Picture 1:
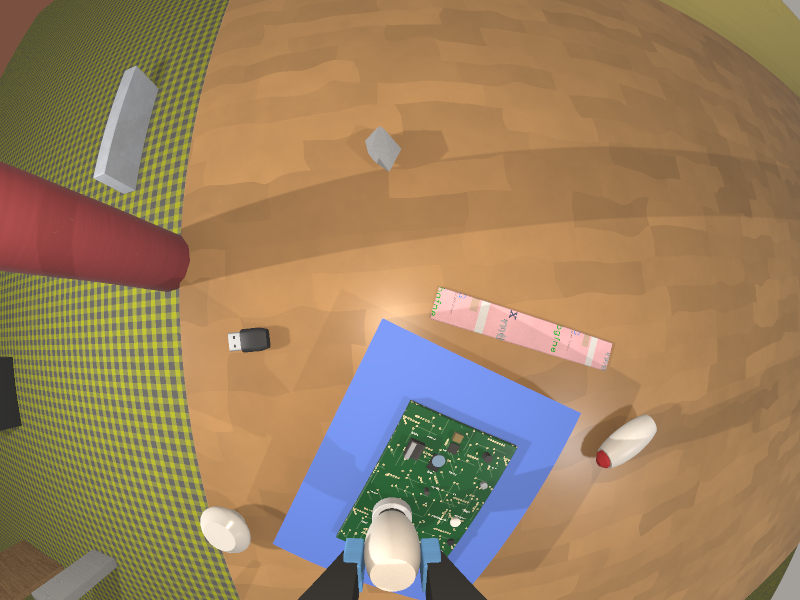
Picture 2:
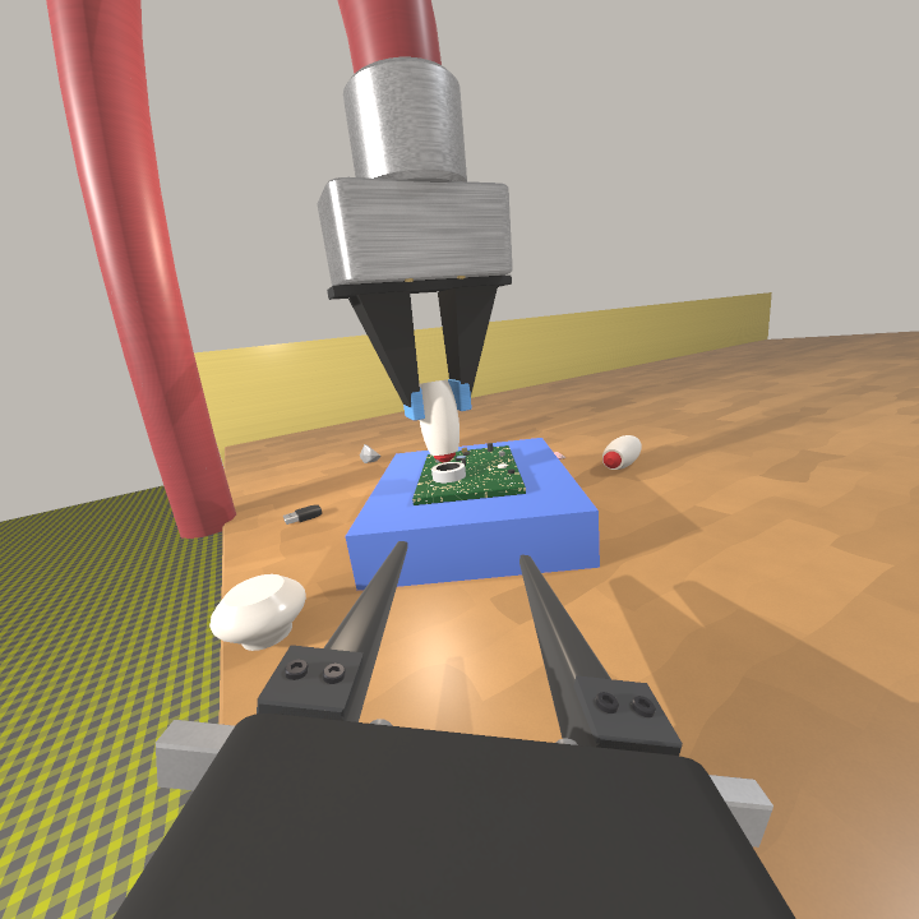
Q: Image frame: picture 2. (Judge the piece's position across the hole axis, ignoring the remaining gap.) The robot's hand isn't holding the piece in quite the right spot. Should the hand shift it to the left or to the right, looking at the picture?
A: It should shift it to the right.

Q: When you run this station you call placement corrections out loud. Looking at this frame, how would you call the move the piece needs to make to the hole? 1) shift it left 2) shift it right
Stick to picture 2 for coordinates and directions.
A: 2

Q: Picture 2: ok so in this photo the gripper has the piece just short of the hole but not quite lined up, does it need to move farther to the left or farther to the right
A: farther to the right

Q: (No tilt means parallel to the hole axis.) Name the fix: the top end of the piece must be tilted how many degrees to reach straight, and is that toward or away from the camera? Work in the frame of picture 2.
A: 5 degrees toward the camera

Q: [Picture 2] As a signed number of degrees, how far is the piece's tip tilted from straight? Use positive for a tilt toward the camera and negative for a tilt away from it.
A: +5°

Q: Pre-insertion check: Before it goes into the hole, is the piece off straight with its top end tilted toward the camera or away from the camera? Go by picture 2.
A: Its top end is tilted 5° away from the camera.

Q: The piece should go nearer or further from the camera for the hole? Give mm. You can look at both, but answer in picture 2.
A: Nearer, 2.1 mm.

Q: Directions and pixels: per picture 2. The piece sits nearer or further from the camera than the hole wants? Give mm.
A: Further, 2.1 mm.

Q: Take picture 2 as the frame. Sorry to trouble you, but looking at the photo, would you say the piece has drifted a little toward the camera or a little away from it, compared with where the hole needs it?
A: away
